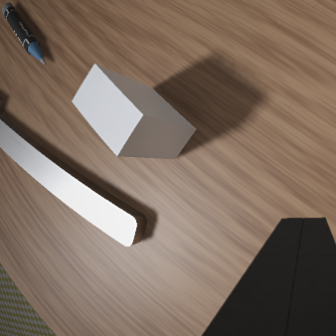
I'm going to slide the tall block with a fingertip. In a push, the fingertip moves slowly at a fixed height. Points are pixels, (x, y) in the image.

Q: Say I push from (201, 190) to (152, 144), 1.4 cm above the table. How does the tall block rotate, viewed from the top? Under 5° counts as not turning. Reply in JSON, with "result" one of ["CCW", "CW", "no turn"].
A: {"result": "CW"}
